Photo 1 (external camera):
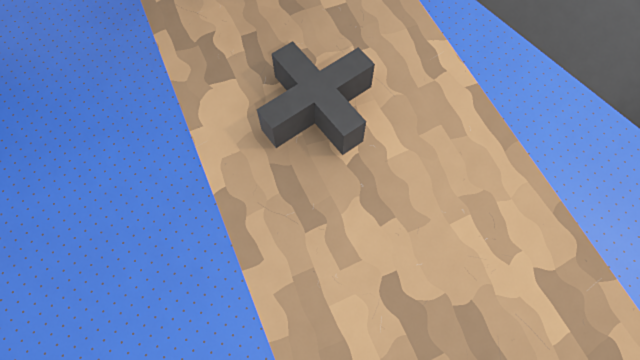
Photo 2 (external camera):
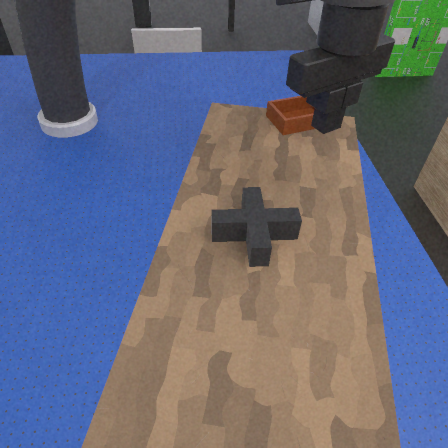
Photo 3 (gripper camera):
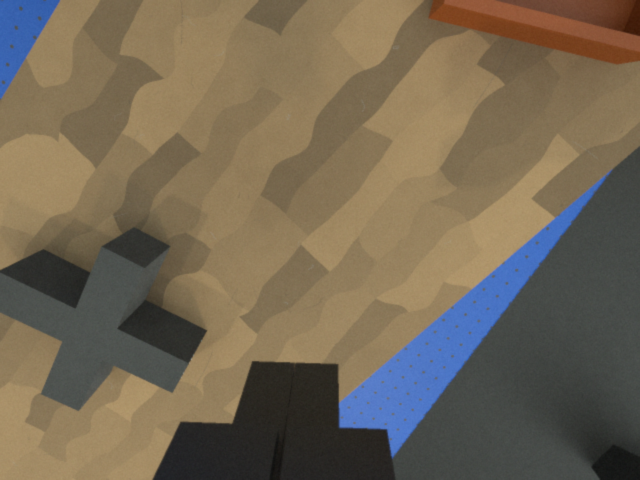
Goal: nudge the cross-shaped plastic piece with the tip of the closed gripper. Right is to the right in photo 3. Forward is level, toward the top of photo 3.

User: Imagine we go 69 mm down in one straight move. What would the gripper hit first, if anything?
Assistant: Nothing
